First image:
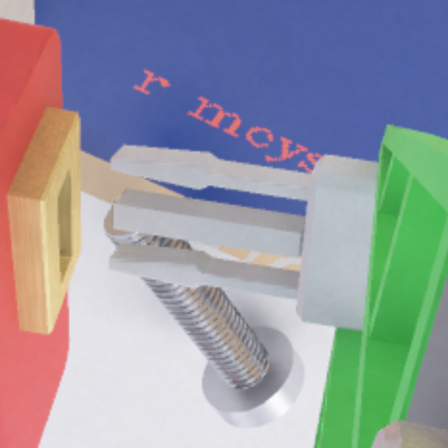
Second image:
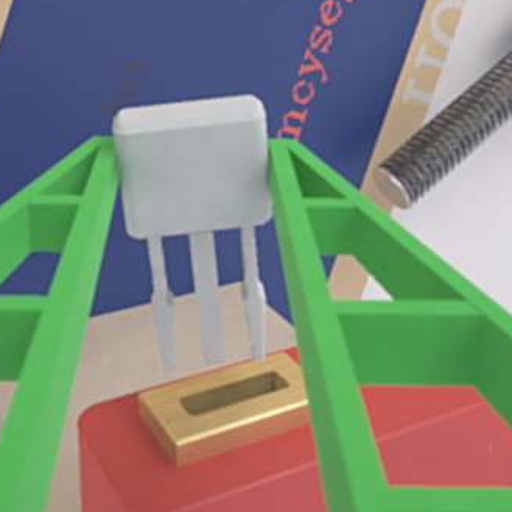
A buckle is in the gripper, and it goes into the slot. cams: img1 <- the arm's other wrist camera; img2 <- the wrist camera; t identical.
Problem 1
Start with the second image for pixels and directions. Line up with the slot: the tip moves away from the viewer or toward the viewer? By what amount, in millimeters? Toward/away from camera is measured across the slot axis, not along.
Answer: toward, 1.5 mm

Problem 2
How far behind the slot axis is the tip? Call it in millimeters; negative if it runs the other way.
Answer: 1.5

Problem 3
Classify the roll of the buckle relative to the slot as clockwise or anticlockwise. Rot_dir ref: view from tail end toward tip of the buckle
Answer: clockwise

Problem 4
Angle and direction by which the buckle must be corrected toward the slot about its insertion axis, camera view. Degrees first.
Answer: 23° counterclockwise

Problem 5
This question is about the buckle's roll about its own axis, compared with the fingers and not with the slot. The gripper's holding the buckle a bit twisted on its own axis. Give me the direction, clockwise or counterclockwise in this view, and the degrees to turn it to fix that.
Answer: Clockwise, 4°

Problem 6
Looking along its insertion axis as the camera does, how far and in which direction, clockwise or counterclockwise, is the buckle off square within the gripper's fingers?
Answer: It's 4° counterclockwise off square in the fingers.

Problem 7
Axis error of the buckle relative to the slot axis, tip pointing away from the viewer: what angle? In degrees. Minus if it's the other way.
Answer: 8

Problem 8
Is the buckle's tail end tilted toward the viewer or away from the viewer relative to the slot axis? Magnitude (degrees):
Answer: toward, 8 degrees
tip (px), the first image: [116, 207]
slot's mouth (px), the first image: [65, 228]
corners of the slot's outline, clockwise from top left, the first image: [70, 164], [72, 254], [60, 287], [57, 197]
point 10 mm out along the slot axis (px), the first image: [143, 242]
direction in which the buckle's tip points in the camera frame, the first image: [-0.99, -0.15, 0.05]
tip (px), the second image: [213, 355]
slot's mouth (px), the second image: [235, 392]
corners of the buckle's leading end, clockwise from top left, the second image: [164, 351], [260, 340], [264, 359], [165, 371]
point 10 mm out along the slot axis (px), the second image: [235, 337]
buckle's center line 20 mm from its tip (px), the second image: [202, 249]
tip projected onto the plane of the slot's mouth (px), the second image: [213, 387]
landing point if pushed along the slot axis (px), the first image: [71, 199]

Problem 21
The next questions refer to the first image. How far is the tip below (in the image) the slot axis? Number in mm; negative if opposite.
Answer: -3.7

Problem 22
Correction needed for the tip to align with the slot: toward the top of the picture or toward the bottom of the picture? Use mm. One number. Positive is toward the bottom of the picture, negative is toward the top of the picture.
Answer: 3.7
